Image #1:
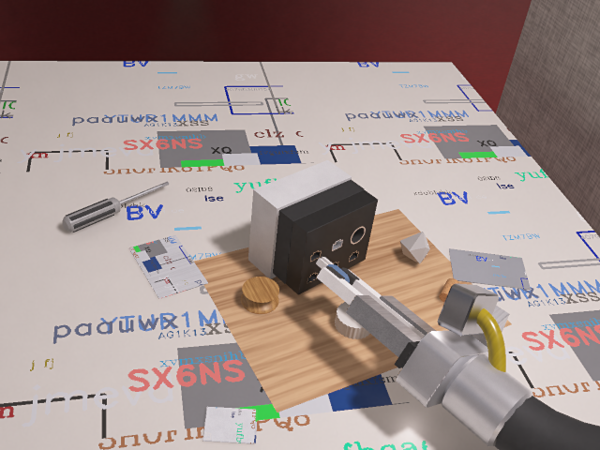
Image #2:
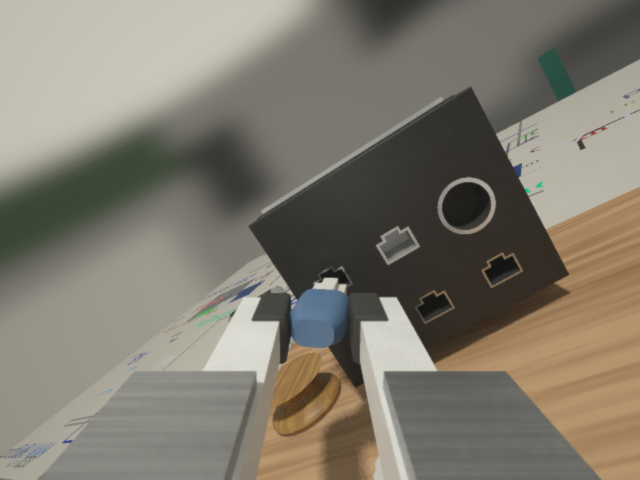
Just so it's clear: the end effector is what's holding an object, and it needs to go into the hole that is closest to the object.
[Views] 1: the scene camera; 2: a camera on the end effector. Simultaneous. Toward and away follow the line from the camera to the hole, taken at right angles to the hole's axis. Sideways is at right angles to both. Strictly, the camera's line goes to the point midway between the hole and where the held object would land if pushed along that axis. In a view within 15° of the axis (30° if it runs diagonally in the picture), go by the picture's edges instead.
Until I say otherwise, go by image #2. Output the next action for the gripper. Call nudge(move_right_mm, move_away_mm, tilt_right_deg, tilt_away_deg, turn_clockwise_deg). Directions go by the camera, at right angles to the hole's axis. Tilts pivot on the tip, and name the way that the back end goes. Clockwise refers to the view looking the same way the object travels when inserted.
nudge(0.6, -0.5, 7, 1, -32)

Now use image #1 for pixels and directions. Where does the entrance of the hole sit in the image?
(315, 256)

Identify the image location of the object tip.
(321, 261)

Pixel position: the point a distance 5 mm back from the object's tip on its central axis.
(324, 264)

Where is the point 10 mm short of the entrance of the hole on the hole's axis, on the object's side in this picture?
(322, 261)

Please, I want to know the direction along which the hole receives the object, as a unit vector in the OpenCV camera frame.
[-0.65, -0.52, 0.55]

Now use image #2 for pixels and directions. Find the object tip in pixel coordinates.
(331, 291)

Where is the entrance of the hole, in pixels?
(333, 283)

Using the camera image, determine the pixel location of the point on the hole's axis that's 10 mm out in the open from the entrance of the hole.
(332, 291)

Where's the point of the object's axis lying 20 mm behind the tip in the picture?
(322, 310)

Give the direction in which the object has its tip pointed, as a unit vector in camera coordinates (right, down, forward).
[0.17, -0.18, 0.97]

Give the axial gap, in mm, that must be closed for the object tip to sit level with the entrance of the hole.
8.9 mm

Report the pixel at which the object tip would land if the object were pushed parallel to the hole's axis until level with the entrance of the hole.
(331, 284)

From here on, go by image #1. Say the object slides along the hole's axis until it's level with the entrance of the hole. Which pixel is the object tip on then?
(315, 256)
